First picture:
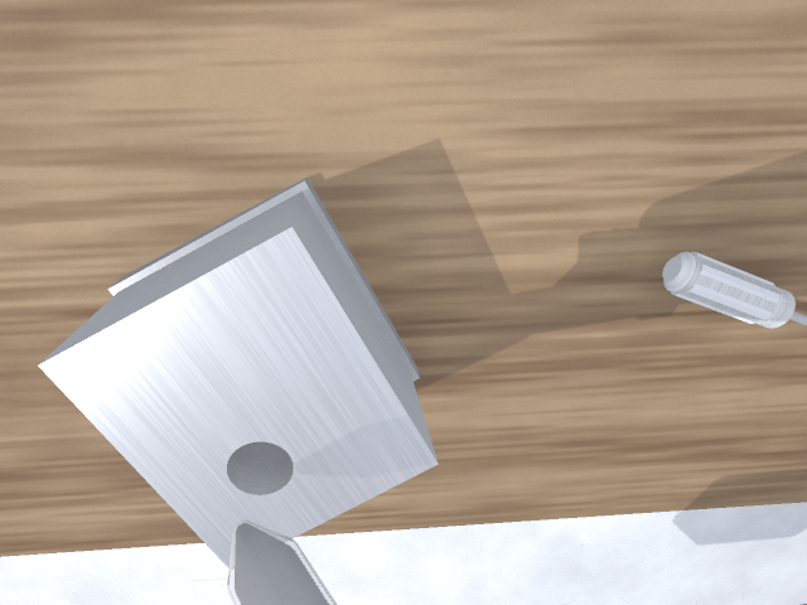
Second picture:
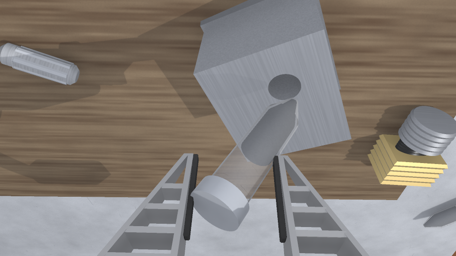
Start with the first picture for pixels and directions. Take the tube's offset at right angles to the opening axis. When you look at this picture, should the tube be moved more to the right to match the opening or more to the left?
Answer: right
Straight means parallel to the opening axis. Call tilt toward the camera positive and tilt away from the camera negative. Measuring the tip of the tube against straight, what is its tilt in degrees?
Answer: -8°
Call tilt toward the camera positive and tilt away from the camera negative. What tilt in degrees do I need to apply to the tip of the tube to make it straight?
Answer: +8°
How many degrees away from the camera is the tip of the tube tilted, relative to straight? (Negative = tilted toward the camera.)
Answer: 8°
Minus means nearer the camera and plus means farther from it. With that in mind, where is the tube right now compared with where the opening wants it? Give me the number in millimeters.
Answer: +4.9 mm
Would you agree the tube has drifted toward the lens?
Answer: No
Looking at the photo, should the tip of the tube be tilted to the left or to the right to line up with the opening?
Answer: To the right.
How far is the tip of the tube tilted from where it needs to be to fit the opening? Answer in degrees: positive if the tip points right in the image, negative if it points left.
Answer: -26°
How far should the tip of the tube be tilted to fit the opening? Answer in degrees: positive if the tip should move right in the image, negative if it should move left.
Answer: +26°
